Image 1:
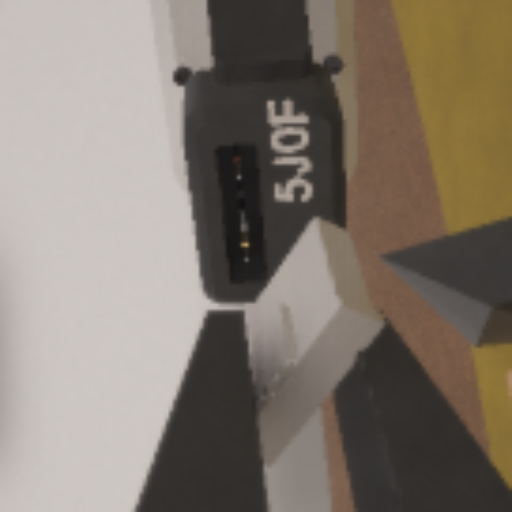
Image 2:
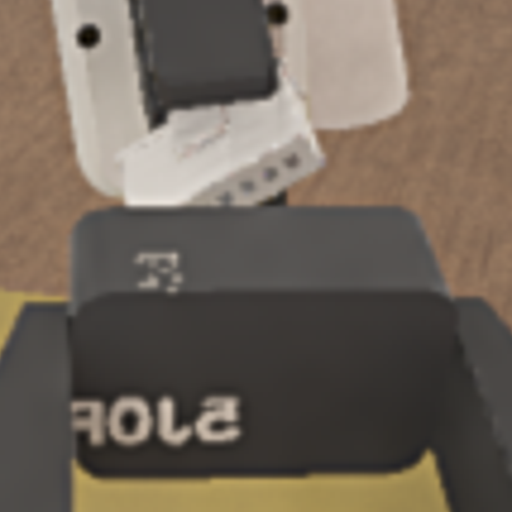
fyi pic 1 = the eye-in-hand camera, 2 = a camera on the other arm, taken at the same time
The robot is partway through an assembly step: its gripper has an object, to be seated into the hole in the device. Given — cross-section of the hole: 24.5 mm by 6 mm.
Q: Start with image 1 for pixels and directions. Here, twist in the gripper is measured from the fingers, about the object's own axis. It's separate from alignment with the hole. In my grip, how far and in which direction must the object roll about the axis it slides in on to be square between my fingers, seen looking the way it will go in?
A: 26° counterclockwise
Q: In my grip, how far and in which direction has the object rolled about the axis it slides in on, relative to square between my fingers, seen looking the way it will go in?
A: 26° clockwise
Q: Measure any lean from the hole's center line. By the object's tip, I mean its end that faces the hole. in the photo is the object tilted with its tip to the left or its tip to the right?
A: left
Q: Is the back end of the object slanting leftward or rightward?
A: It slants rightward.
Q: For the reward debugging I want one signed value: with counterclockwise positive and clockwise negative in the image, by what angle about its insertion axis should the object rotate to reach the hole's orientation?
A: 34°
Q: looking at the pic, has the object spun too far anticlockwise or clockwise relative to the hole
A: clockwise
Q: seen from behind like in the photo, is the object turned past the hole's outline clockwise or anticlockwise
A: clockwise
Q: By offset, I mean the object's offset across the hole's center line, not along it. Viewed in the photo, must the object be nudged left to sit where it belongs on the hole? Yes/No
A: Yes
